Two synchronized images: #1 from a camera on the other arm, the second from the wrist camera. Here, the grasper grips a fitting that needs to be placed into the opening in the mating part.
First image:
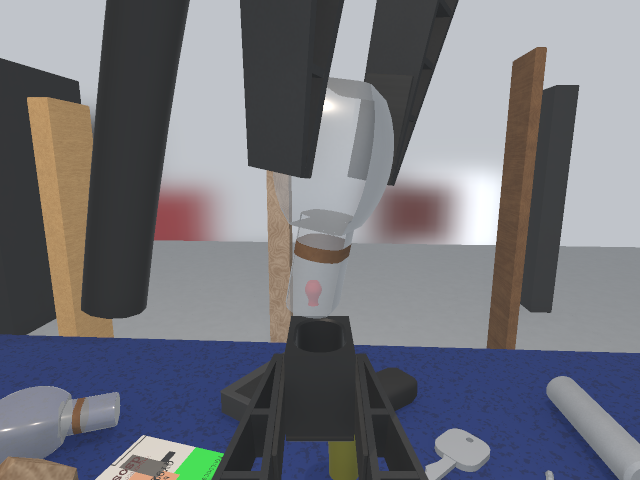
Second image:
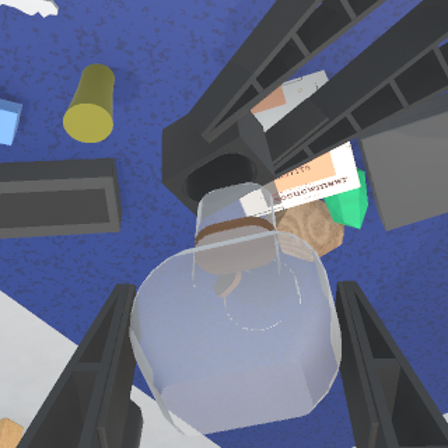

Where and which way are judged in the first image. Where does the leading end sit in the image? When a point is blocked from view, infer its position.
(313, 304)
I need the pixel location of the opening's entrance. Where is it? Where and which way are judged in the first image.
(320, 333)
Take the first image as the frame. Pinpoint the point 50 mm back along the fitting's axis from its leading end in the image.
(341, 150)
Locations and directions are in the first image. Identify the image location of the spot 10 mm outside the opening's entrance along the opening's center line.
(320, 306)
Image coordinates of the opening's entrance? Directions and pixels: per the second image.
(219, 180)
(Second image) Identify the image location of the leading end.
(235, 204)
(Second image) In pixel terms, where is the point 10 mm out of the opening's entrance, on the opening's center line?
(222, 201)
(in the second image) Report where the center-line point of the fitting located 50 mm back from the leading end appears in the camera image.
(236, 331)
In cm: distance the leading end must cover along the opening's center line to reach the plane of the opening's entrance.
1.18 cm
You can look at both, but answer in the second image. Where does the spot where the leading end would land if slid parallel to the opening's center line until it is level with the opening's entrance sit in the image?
(231, 179)
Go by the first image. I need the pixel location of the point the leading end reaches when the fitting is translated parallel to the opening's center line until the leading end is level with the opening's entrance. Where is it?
(313, 338)
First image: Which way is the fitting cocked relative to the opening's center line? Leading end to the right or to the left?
Left
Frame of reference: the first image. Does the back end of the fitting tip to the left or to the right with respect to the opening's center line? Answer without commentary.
Right
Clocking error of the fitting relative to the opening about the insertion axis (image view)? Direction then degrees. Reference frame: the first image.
CW 19 deg
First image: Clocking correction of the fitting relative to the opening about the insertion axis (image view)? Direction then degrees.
CCW 19 deg
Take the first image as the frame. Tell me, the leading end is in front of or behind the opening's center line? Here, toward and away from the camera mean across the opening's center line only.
In front
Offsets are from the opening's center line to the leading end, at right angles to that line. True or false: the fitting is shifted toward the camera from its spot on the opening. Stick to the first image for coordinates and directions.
True
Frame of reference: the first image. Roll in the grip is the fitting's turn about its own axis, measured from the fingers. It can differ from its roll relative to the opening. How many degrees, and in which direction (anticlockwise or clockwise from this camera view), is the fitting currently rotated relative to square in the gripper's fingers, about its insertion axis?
15°, anticlockwise
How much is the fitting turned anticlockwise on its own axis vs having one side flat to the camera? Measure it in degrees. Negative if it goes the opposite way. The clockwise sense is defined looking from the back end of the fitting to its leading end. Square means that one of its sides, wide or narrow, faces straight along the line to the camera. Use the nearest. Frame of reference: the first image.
-16
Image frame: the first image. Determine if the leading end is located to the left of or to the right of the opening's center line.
Left
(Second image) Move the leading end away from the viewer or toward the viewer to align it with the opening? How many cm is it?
Toward, 0.04 cm
